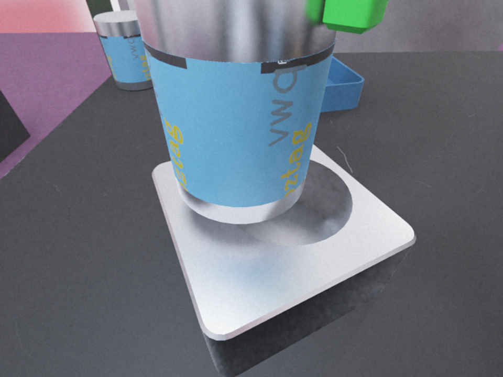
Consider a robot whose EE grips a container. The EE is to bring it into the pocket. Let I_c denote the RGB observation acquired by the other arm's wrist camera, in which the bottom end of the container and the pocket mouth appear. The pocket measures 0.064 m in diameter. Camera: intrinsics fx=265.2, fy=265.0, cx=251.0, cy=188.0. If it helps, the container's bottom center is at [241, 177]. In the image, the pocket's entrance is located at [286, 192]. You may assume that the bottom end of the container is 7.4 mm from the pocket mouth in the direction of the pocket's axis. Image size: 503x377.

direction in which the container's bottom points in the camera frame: [-0.02, 0.72, 0.69]
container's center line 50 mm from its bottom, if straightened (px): [236, 71]
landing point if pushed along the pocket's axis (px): [241, 188]
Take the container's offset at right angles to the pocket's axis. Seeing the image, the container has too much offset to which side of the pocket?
The left
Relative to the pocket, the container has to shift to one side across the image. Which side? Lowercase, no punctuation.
right
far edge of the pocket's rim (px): [283, 155]
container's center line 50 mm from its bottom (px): [240, 73]
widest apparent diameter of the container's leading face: 117 px
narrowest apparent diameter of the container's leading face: 78 px
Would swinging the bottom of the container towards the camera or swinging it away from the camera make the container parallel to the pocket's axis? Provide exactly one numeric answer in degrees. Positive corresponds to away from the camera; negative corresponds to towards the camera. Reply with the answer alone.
-1
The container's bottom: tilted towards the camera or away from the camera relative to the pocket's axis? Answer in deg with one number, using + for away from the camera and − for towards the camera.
1
